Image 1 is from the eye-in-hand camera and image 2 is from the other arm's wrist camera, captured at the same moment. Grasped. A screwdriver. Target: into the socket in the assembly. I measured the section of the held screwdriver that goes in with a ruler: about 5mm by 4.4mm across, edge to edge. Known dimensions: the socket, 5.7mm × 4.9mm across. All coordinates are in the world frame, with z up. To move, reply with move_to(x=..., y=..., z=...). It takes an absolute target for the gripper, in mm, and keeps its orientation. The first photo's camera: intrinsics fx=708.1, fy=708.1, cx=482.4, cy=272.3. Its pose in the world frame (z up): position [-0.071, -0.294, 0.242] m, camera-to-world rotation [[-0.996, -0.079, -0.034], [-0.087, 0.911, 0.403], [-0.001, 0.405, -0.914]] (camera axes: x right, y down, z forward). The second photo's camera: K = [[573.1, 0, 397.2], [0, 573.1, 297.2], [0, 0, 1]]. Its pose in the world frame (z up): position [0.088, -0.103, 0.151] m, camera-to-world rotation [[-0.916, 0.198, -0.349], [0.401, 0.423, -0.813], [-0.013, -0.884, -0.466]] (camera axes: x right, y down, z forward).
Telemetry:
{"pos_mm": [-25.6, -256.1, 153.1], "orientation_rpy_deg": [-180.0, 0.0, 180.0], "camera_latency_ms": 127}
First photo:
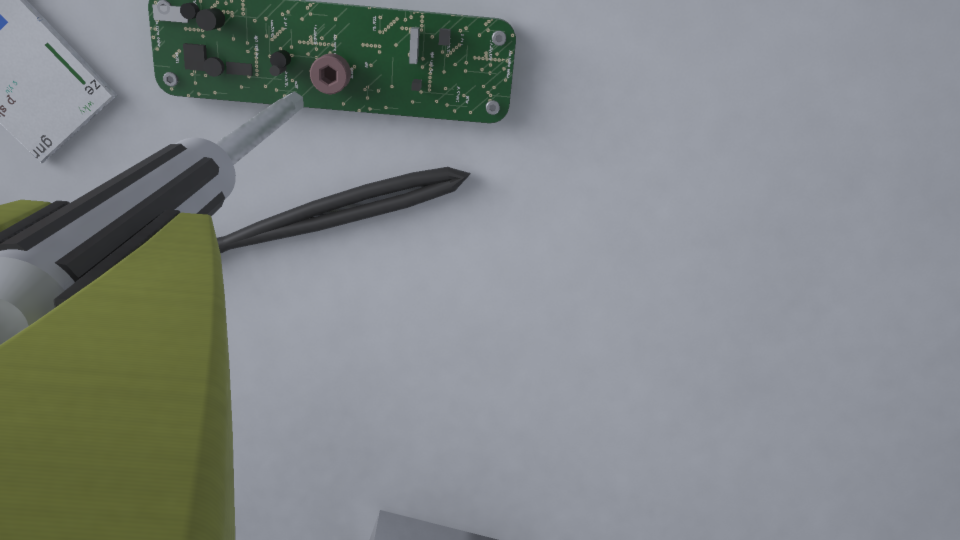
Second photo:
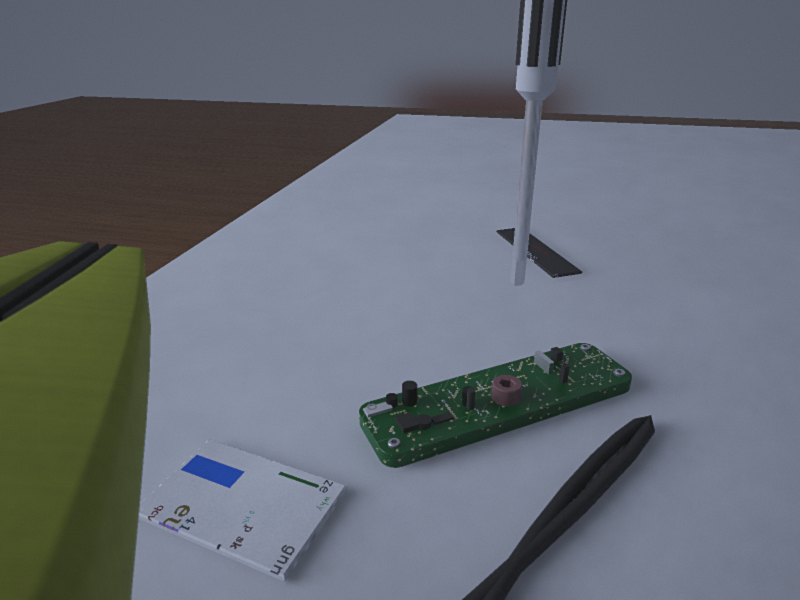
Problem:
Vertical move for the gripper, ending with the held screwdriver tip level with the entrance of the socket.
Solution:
move_to(x=-25.6, y=-256.1, z=108.9)
